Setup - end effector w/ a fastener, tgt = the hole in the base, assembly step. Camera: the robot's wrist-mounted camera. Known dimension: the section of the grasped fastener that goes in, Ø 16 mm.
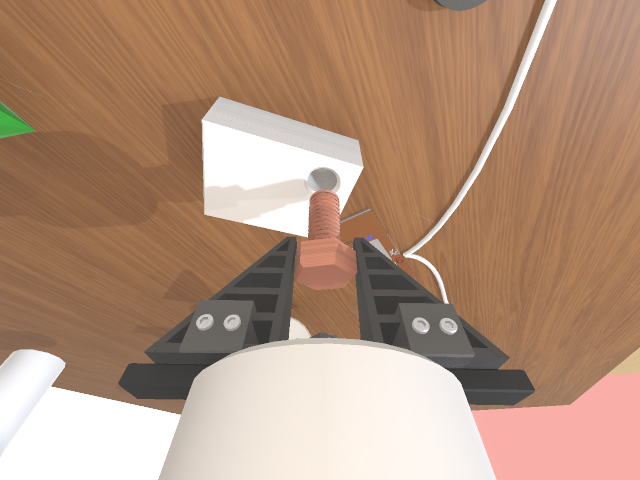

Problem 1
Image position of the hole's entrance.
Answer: (322, 183)
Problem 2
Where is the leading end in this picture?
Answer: (324, 199)
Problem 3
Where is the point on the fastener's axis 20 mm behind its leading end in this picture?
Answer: (324, 229)
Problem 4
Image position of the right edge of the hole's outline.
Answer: (337, 183)
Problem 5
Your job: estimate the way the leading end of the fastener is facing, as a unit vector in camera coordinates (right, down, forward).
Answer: [0.01, -0.81, 0.58]
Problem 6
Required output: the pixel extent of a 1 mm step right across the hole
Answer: 1.8
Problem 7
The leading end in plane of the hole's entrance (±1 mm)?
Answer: No
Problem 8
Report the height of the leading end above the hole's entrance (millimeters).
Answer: 11.3
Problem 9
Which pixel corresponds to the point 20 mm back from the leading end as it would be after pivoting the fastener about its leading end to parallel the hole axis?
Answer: (324, 226)
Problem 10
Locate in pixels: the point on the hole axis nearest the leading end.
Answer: (322, 195)
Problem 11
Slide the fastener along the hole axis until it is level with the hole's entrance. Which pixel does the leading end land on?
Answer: (324, 187)
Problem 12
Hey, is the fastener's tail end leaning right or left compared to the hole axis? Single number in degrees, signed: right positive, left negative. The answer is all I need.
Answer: 0
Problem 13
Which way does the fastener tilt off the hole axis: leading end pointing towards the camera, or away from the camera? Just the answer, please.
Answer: Towards
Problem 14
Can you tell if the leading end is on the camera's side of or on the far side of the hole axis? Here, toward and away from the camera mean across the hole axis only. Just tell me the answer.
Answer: Far side
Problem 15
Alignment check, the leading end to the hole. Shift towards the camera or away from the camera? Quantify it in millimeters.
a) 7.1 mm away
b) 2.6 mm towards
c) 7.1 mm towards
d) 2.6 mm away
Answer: b
